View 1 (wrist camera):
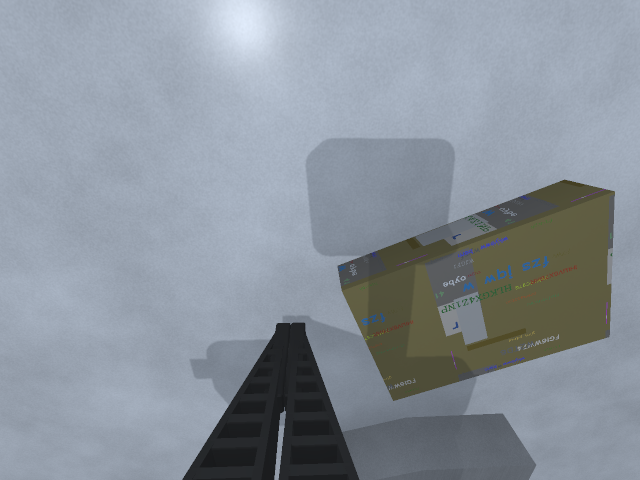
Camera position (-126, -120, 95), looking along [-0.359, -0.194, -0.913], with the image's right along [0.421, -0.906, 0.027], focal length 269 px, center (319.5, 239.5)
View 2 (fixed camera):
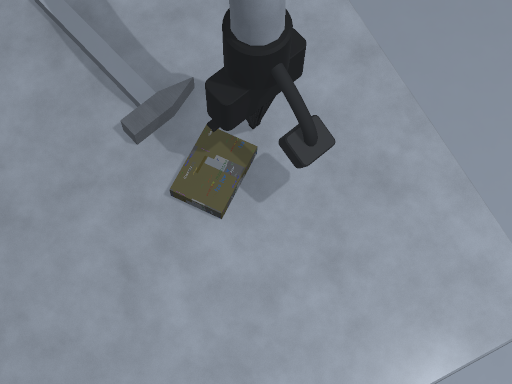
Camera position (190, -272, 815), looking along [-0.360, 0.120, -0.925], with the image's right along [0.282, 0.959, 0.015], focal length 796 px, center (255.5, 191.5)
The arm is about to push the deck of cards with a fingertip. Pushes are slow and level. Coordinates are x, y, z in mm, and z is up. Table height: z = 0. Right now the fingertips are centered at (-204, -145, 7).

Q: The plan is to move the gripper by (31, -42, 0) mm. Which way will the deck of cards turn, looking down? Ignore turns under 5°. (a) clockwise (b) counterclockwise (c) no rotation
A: c
